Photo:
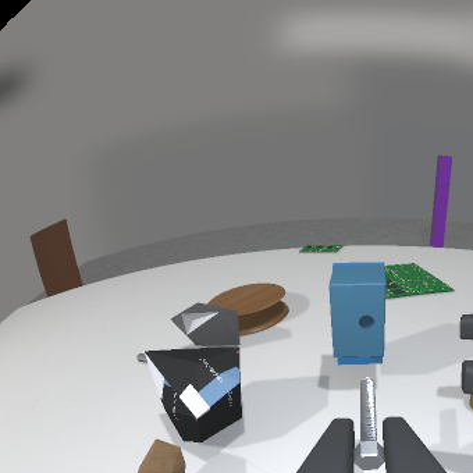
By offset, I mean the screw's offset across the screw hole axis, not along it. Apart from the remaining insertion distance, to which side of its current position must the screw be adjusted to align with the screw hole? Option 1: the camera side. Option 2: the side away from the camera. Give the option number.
1

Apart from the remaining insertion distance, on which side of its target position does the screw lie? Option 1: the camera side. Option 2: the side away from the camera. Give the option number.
2

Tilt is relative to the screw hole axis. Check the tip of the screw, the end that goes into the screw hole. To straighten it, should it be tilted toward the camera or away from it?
Away from it

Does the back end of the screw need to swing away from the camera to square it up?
No

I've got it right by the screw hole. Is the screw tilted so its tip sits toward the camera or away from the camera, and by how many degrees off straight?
Tip toward the camera, 7°
